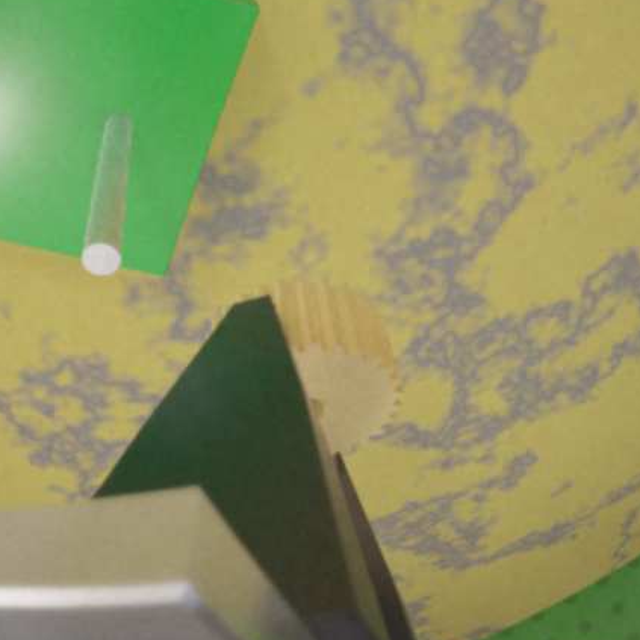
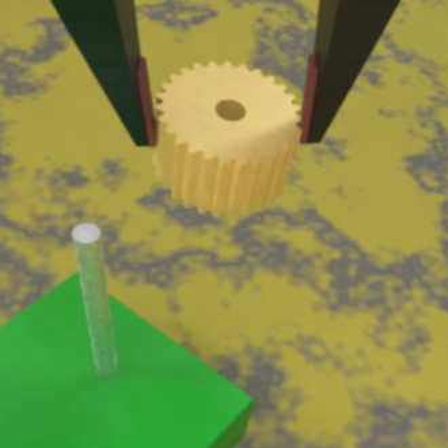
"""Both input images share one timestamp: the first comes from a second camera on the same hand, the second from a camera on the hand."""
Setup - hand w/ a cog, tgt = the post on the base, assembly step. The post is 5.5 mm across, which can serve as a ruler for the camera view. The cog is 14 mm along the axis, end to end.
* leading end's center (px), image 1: (296, 343)
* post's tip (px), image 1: (101, 259)
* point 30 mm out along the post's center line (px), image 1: (86, 421)
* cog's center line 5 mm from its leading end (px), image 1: (300, 366)
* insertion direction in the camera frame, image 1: [-0.18, -0.50, 0.85]
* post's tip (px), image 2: (86, 233)
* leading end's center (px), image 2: (221, 167)
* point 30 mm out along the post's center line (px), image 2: (63, 77)
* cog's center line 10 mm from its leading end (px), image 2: (227, 126)
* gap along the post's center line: 1.6 mm
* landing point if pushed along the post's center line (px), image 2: (220, 173)
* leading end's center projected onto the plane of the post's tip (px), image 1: (294, 336)
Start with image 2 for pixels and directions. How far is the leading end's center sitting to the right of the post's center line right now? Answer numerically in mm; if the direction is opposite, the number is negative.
27.6
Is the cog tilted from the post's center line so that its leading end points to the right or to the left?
left
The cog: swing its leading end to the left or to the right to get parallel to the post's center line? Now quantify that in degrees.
2° right
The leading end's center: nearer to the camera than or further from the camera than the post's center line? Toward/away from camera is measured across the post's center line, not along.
further
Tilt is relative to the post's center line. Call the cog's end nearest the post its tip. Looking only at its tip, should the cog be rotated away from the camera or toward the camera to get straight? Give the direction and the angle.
Toward the camera, 6°
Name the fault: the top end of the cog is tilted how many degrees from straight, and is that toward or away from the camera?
6 degrees toward the camera
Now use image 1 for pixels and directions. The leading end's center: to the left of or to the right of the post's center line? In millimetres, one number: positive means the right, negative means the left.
28.0
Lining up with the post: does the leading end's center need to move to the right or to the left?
left
